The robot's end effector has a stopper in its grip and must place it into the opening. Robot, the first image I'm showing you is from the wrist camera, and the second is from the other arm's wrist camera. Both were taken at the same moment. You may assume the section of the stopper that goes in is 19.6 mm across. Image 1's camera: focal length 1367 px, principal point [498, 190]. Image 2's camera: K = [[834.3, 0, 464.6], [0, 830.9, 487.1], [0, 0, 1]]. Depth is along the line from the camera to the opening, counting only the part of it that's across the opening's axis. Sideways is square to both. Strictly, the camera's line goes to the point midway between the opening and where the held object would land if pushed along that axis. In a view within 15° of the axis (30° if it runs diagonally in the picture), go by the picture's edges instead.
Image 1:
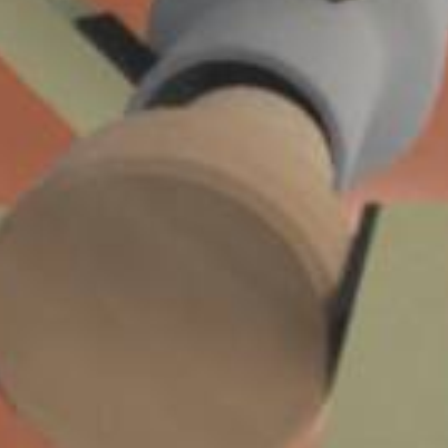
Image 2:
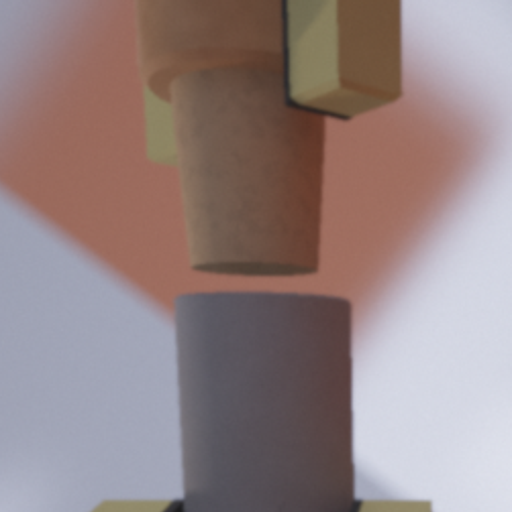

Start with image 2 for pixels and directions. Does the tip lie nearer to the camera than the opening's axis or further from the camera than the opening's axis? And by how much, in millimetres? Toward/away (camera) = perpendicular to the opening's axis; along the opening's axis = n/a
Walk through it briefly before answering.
Image 2: tip at [255, 269], opening at [264, 299]
Image 1: tip at [246, 170], opening at [233, 156]
Let g be the gap along the axis, d the offset away from image 2's camera, and s the offset to the right in image 2
s ≈ -1.0 mm
In image 2 it looks 3.9 mm out along the axis: 1.0 g - 0.08 d = 3.9
In image 1 it looks 1.8 mm across the axis (right is positive): 1.0 d + 0.05 s = 1.8
Solving: g = 4.0 mm, d = 1.8 mm
Answer: 1.8 mm further
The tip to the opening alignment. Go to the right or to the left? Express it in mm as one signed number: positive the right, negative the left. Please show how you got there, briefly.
Tip at [255, 269], opening at [264, 299]
Gap along the axis ≈ 4.0 mm
Pushed straight in, it lands at [256, 299]
Its miss has a component of 7.8 px to the left
Scale that way ≈ 7.53 px/mm
Offset = 7.8 / 7.53 = 1.0 mm
Answer: 1.0
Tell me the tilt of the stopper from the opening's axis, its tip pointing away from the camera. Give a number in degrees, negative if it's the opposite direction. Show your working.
Tip at [255, 269]
30 mm back along its center line: [247, 36]
If it were straight, that would be at [247, 36]
The difference has a component of 0.0 px nearer to the camera
At about 2.9 px/mm, that's 0.0 / 2.9 = 0.0 mm
Its rear end leans asin(0.0 / 30) = 0° that way
Answer: 0
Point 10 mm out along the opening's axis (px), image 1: [212, 191]
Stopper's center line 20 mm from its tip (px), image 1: [202, 249]
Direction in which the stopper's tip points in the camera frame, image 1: [0.01, -0.35, 0.94]
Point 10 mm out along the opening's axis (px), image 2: [261, 223]
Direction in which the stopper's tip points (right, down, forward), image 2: [0.00, 0.99, 0.14]
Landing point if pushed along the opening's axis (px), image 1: [253, 156]
